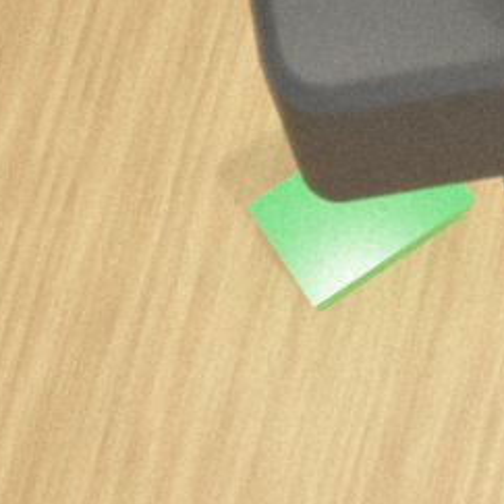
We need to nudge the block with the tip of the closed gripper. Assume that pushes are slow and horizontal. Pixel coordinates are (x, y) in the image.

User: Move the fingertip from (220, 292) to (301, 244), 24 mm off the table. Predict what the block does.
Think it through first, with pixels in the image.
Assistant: In the image, it goes mostly right.
The center of mass is at (361, 211).
The push's line passes through the center of mass.
Pushing right, through the center of mass, slides it with almost no turn.
Answer: It slides along with almost no turn.
